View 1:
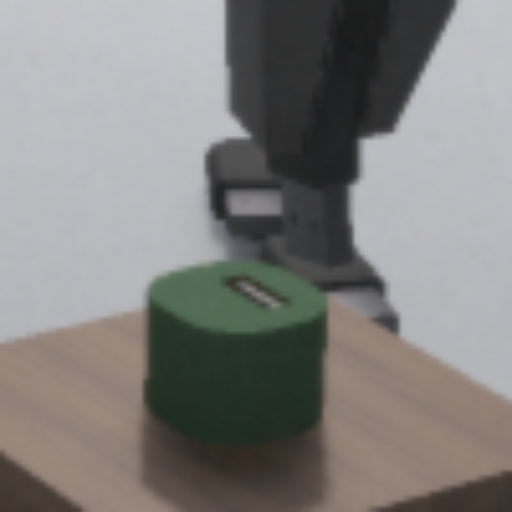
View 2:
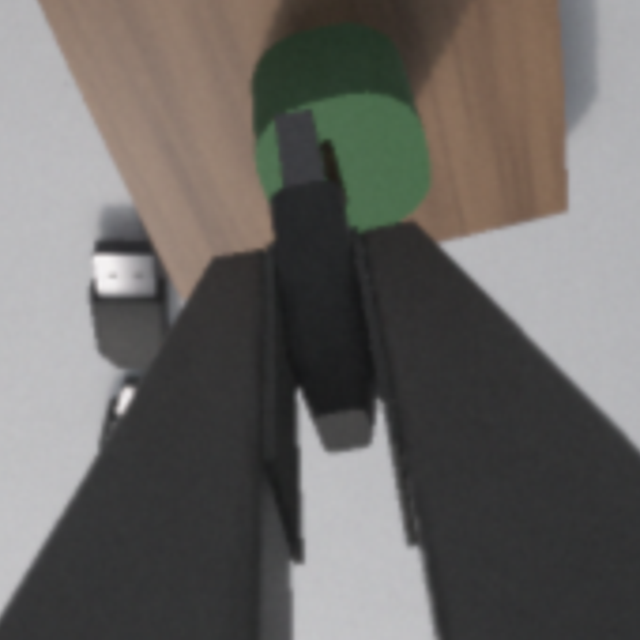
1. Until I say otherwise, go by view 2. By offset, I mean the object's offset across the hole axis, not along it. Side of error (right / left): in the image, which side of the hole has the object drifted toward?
Left
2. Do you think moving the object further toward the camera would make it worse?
Yes
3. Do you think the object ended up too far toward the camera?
Yes
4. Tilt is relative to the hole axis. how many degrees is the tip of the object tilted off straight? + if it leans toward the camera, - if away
+10°
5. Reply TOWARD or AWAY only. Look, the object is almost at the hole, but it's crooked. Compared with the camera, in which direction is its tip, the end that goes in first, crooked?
TOWARD
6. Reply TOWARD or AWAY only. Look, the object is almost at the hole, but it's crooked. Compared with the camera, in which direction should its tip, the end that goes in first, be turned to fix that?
AWAY
